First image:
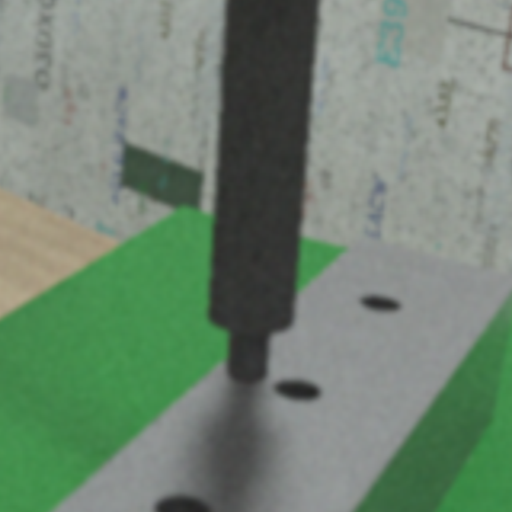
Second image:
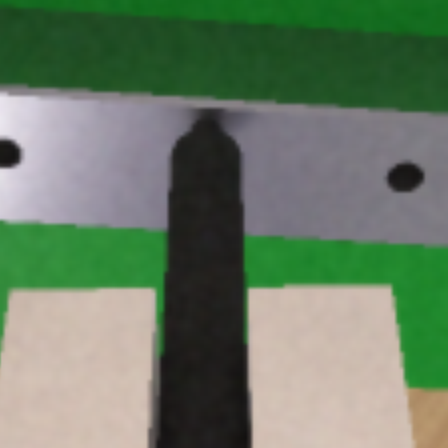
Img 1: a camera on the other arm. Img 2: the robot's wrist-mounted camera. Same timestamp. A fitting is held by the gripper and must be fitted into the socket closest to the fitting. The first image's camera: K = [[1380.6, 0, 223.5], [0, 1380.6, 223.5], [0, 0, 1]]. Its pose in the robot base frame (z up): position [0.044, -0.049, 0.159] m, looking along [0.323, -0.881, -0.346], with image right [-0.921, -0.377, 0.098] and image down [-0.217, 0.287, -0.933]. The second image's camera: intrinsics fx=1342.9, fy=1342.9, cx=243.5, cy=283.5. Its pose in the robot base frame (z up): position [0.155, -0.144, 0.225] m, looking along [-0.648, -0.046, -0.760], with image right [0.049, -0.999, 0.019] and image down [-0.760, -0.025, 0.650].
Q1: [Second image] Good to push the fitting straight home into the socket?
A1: No. Swing the fitting's rear end 2.5° away from the camera, pivoting on its tip. Move the fitting 4.5 mm away from the camera. Then push it straight in.

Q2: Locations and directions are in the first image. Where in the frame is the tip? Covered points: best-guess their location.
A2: (246, 374)

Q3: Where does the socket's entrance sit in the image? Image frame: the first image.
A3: (297, 390)

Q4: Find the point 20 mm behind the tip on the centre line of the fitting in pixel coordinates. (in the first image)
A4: (263, 141)

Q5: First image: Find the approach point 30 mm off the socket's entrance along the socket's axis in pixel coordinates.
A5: (345, 28)

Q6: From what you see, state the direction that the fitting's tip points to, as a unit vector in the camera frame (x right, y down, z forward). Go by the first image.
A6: [-0.06, 0.94, 0.34]

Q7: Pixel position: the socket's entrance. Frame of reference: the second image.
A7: (206, 165)

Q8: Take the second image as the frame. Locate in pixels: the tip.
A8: (206, 131)

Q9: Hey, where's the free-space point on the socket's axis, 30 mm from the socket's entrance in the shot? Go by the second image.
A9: (205, 361)

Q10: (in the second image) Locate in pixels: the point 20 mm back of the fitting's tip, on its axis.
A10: (205, 246)

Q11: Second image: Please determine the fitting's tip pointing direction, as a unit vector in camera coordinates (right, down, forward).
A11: [-0.02, -0.62, 0.79]

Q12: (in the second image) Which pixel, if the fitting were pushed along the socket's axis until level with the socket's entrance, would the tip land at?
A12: (206, 130)

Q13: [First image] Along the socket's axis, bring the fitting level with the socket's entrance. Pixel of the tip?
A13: (246, 376)

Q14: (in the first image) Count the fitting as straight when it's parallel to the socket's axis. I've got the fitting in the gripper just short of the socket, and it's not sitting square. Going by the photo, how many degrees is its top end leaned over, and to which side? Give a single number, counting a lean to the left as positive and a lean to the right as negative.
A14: 2.4°

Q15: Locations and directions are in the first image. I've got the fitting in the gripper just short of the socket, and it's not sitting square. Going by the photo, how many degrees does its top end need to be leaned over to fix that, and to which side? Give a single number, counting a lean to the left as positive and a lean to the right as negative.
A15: -2.4°
